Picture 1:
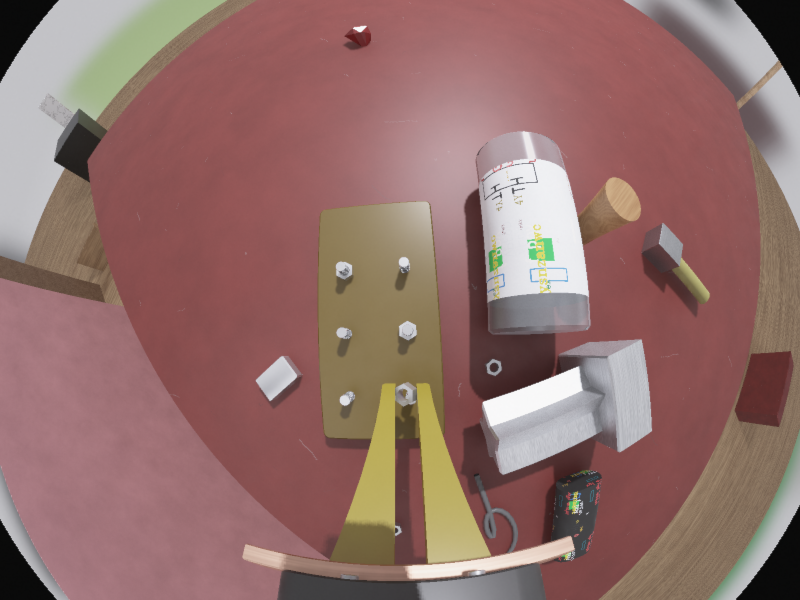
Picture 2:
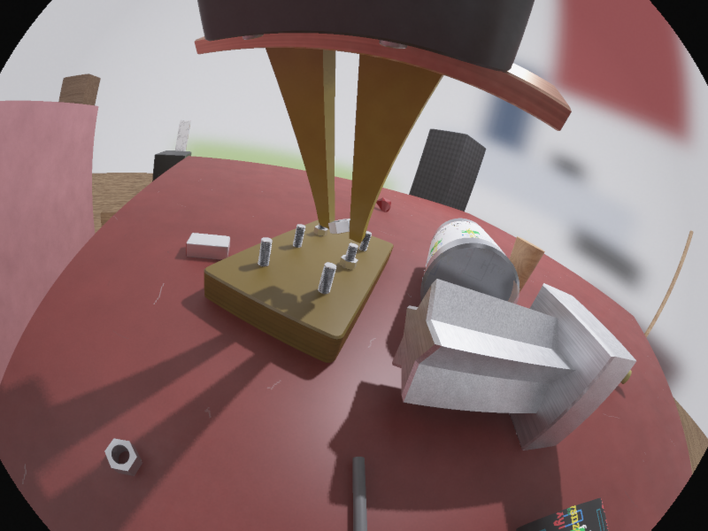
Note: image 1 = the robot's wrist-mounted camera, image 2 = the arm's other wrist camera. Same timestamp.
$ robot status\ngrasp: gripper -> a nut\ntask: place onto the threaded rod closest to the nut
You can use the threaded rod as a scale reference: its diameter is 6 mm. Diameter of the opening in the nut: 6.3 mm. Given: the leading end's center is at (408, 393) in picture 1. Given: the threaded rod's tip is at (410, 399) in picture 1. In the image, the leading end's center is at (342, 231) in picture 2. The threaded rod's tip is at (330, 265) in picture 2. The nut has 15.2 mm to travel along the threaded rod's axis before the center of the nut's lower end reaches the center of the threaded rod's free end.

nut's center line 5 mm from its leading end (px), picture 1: (403, 395)
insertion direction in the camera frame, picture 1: [0.06, 0.15, 0.99]
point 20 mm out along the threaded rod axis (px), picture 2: (341, 224)
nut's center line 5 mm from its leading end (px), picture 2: (340, 221)
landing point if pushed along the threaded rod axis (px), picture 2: (334, 260)
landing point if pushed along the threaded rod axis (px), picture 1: (408, 388)
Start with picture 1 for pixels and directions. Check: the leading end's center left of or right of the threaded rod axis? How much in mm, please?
1.0 mm left
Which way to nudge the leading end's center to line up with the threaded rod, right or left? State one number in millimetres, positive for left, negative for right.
-1.0
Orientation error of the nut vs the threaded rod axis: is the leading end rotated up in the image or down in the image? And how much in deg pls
2° up
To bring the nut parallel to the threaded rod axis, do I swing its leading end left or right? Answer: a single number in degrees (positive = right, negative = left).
-26
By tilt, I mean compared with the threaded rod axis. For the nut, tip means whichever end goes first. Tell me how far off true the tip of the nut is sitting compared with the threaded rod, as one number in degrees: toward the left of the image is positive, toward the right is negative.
-26°
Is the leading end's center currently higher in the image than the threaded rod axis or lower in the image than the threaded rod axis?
higher
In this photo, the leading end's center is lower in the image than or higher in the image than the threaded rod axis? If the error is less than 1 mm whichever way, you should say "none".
higher
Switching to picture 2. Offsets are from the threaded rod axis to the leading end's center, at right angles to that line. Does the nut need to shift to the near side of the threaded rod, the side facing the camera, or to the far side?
near
